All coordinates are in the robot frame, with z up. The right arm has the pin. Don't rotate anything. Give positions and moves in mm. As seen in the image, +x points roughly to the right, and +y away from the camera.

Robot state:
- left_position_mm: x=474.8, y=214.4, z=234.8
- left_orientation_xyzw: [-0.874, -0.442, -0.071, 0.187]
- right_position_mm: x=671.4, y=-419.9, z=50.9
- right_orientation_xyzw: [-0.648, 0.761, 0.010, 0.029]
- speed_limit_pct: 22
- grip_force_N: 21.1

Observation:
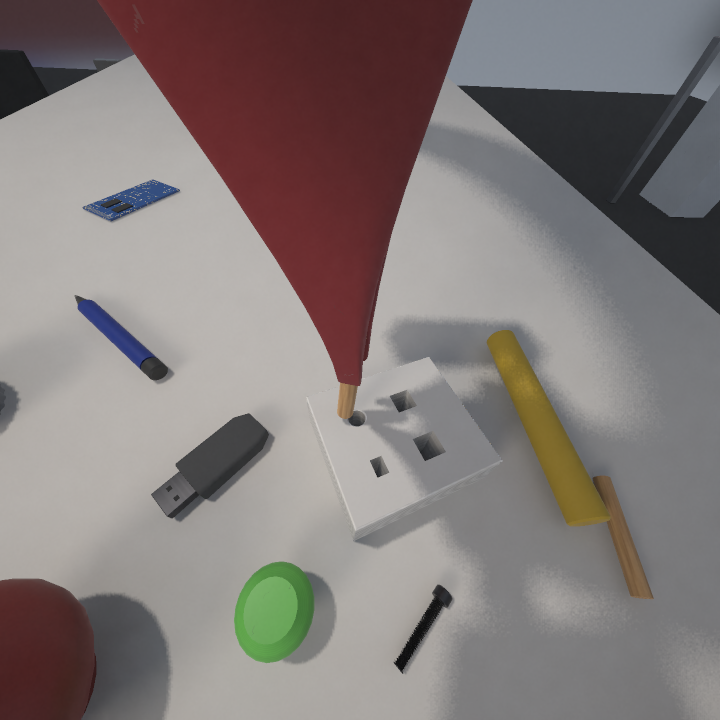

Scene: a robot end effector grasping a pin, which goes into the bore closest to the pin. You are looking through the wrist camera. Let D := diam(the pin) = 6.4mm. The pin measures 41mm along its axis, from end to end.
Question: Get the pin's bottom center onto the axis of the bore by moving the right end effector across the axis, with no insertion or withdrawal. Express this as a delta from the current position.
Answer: x=4.8, y=0.3, z=0.0

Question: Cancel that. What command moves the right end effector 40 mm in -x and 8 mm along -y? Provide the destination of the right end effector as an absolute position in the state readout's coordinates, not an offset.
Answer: x=631.4, y=-427.9, z=50.9
